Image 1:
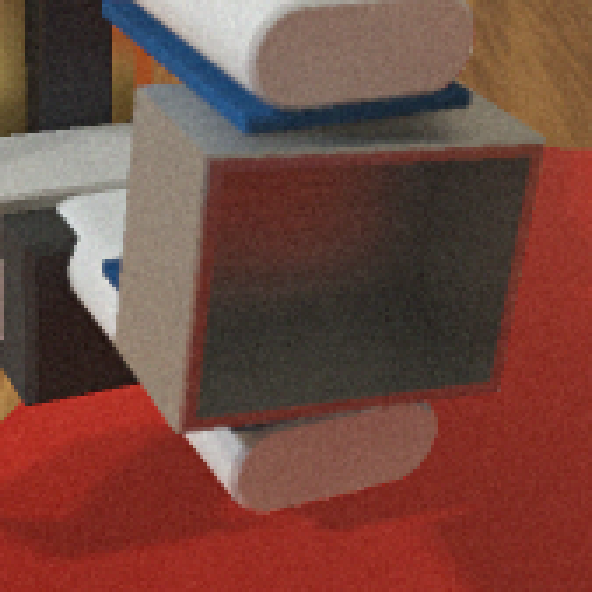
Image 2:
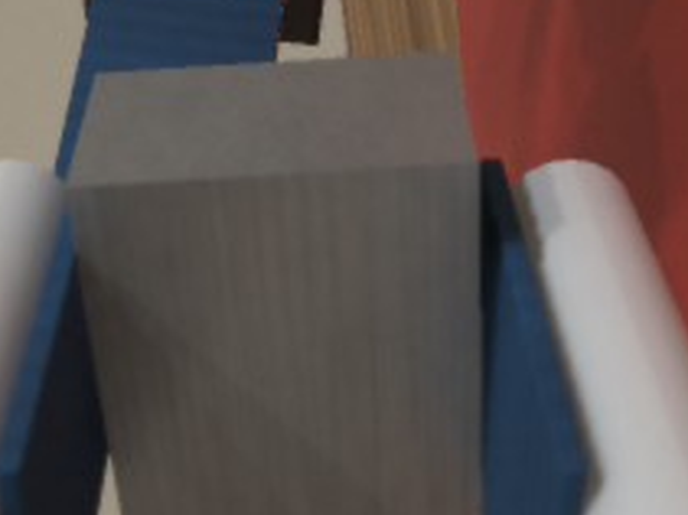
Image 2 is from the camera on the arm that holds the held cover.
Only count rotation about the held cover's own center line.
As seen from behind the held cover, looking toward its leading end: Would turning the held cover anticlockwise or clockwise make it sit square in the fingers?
clockwise

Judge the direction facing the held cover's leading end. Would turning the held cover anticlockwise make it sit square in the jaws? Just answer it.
yes
